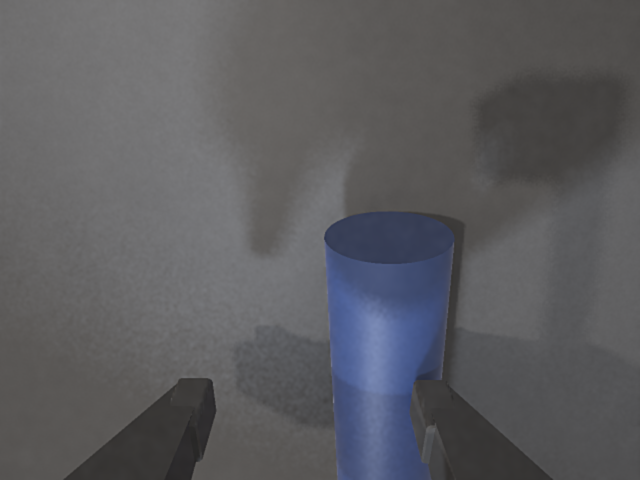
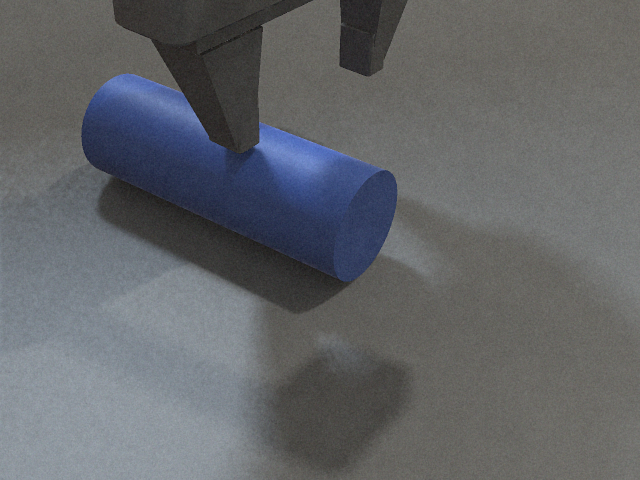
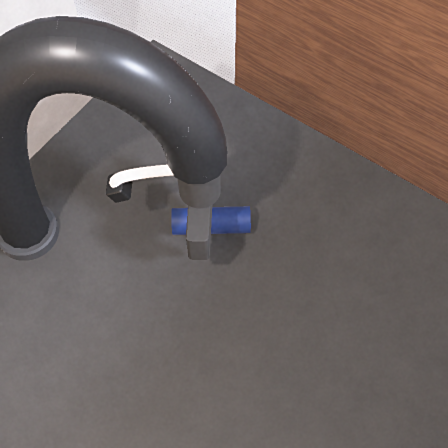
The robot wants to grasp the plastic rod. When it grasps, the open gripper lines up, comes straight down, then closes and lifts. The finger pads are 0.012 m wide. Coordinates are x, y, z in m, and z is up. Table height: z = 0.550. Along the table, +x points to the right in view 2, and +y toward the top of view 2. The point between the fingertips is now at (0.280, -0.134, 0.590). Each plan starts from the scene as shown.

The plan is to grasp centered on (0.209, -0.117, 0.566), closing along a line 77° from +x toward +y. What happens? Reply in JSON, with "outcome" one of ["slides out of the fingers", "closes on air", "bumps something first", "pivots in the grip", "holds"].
{"outcome": "slides out of the fingers"}

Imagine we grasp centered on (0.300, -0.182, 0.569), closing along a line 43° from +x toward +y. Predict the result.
It's held firmly, and lifts cleanly.

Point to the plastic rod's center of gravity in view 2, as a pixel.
(233, 170)
